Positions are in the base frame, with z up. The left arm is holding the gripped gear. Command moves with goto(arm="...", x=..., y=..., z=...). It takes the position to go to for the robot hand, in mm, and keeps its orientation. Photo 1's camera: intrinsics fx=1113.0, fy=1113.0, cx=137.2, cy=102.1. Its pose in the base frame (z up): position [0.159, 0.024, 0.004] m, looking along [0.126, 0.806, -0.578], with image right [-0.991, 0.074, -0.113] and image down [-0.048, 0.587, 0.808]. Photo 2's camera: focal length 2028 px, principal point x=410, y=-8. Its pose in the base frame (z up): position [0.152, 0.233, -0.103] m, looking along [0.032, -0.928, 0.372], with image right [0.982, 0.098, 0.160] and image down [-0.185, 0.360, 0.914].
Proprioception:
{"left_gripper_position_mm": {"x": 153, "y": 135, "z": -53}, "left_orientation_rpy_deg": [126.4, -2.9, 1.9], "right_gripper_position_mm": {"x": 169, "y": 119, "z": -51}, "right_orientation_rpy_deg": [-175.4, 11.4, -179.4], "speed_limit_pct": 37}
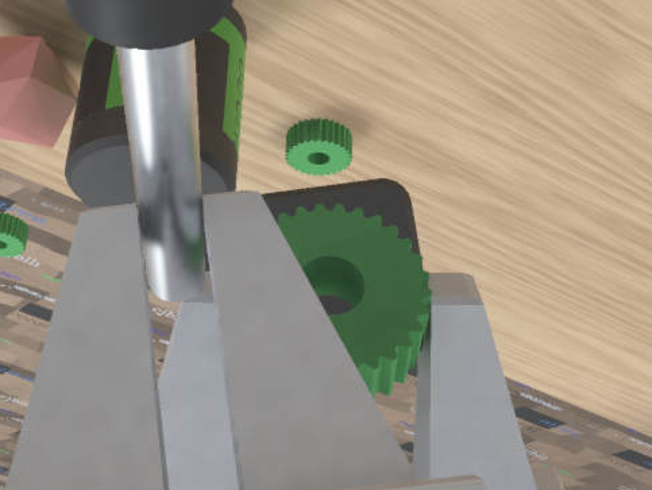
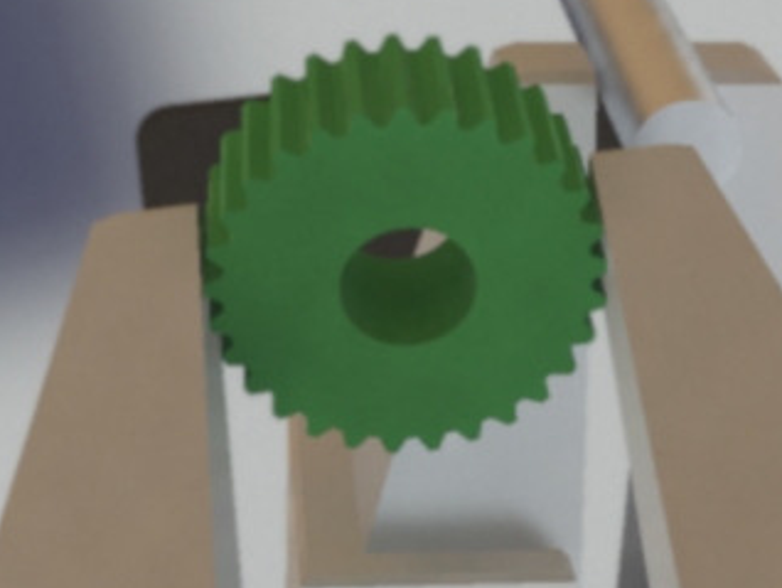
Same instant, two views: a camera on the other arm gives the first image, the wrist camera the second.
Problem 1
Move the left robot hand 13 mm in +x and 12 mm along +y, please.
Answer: goto(arm="left", x=166, y=147, z=-53)
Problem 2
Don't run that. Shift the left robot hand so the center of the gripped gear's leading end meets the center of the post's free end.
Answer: goto(arm="left", x=170, y=134, z=-52)
